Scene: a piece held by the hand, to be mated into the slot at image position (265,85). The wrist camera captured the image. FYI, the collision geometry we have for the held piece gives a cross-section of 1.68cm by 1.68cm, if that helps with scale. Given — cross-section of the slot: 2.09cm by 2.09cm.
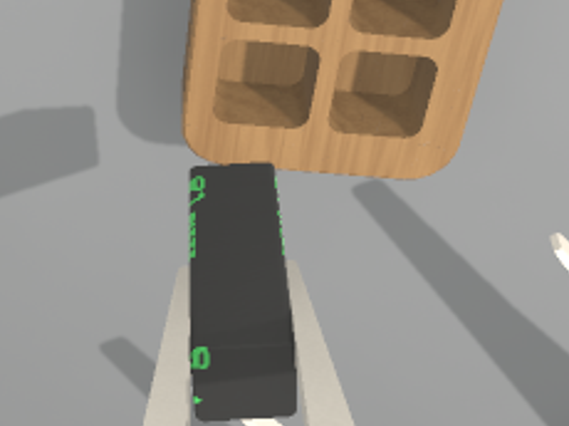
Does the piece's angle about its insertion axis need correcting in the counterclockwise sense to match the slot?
No.

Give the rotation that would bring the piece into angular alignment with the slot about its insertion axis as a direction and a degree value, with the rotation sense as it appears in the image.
clockwise 10 deg

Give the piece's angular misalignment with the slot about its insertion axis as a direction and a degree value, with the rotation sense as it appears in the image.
anticlockwise 10 deg

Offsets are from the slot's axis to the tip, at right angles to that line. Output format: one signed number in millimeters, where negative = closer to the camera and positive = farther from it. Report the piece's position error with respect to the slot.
9.2

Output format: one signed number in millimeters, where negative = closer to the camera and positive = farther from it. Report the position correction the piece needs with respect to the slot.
-9.2

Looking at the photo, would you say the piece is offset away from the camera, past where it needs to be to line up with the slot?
Yes

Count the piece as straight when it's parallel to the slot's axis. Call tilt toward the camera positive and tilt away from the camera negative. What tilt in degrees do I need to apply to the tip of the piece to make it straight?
+3°

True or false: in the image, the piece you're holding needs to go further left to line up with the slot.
False

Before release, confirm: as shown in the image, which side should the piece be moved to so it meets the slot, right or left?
Right

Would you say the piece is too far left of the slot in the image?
Yes
